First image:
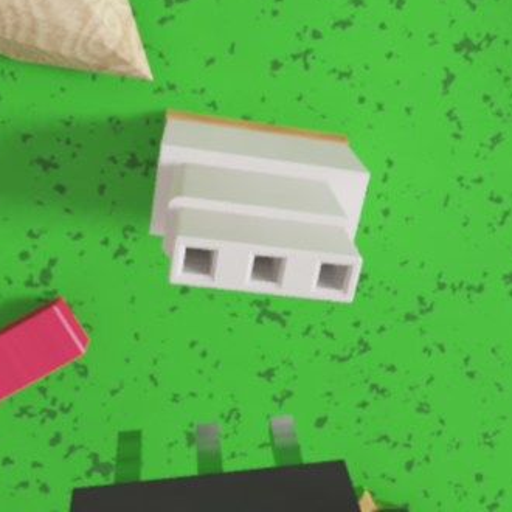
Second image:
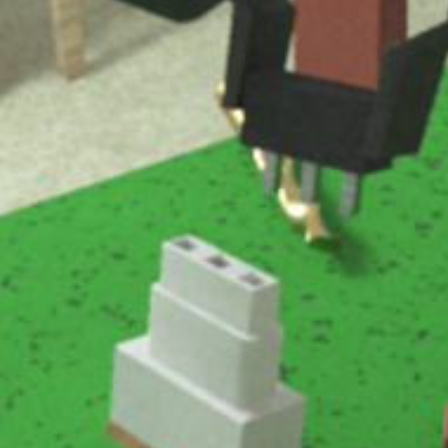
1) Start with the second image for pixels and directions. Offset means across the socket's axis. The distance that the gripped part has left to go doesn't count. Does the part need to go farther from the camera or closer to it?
Closer to the camera, by 11.2 mm.
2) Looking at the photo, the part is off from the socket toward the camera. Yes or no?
No
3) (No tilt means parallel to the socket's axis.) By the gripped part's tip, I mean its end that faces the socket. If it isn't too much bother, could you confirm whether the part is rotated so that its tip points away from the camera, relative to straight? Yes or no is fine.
No
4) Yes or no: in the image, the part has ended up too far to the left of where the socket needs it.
No
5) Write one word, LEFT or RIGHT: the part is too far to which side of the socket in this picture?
RIGHT
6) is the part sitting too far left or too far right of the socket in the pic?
too far right
